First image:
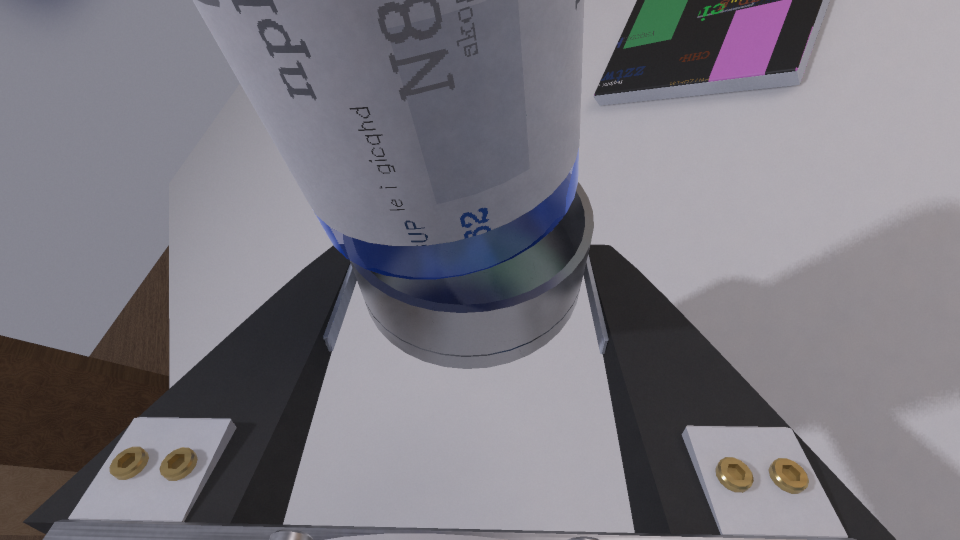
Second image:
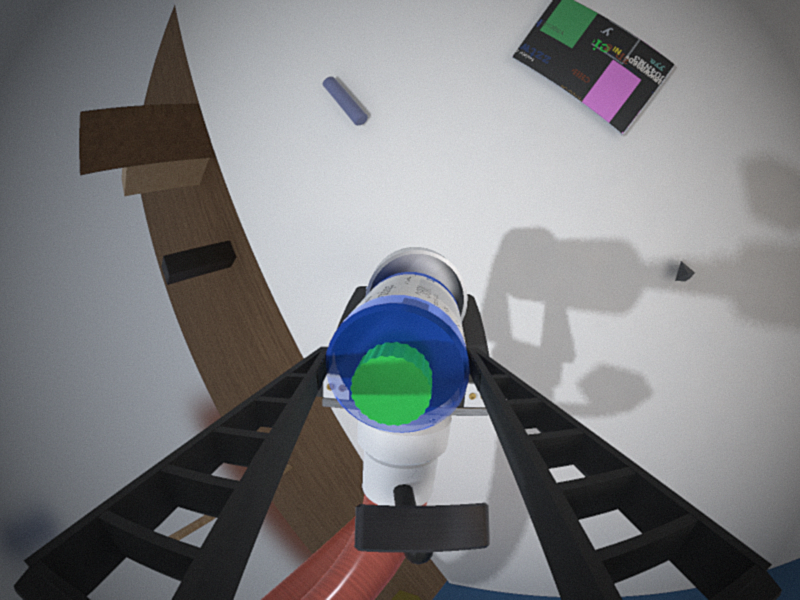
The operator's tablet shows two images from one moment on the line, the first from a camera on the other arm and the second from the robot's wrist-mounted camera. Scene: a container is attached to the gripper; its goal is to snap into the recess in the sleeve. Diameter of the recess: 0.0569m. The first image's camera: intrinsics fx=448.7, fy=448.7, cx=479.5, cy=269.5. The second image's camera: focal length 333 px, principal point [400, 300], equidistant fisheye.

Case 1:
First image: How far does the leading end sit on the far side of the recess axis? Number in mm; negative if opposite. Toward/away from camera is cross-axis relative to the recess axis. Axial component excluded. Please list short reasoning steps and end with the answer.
The first image: leading end at [449, 186], recess at [468, 211]
The second image: leading end at [411, 318], recess at [416, 301]
Let g be the gap along the axis, d the offset away from the first image's camera, and s the offset to the right in the first image
s ≈ -3.9 mm
In the first image it looks 5.4 mm out along the axis: 0.75 g + 0.67 d + 0.02 s = 5.4
In the second image it looks 8.9 mm out along the axis: 0.25 g - 0.95 d + 0.17 s = 8.9
Solving: g = 13.2 mm, d = -6.6 mm
Answer: -6.6
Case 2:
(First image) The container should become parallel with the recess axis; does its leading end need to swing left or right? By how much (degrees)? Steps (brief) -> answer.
Leading end at [449, 186]
30 mm back along its center line: [413, 43]
If it were straight, that would be at [435, 41]
The difference has a component of 21.4 px left
At about 6.14 px/mm, that's 21.4 / 6.14 = 3.5 mm
Its back end leans asin(3.5 / 30) = 7° that way, so its leading end points right
Answer: left, 7°
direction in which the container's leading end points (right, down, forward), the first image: [0.14, 0.64, 0.76]
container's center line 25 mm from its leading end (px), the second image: [406, 334]
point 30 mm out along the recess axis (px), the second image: [419, 316]
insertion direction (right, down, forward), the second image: [0.00, -0.24, 0.97]
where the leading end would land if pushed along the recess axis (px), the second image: [410, 312]
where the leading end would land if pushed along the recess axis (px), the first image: [453, 231]
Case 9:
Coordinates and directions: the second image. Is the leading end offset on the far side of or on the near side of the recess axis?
far side
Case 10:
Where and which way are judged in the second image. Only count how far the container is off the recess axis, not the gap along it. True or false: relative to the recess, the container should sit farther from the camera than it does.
False
